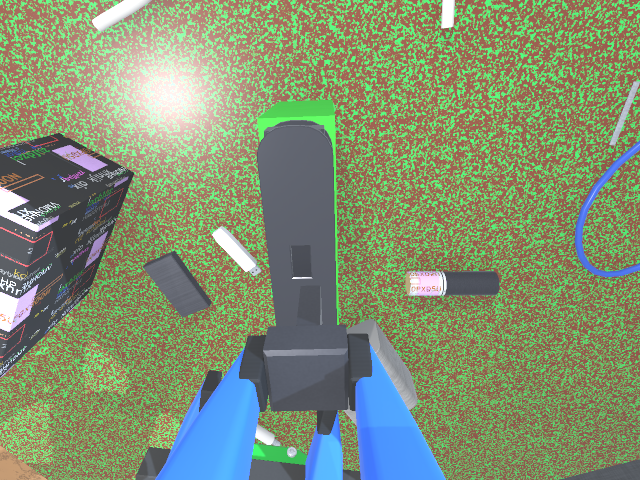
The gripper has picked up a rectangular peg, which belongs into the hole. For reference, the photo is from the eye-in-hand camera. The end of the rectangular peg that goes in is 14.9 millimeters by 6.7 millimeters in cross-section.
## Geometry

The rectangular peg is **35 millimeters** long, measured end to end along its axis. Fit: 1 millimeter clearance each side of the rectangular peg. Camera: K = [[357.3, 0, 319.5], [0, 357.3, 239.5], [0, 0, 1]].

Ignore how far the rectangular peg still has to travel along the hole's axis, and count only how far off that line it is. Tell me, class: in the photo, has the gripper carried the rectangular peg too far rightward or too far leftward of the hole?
It has carried it too far rightward.
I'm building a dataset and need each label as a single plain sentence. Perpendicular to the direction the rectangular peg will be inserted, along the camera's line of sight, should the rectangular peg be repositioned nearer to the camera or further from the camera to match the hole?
It should be repositioned further from the camera.
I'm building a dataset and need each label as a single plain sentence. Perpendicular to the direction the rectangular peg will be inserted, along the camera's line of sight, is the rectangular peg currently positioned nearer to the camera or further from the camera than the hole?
It is positioned nearer to the camera.
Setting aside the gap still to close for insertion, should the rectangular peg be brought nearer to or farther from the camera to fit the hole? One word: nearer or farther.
farther
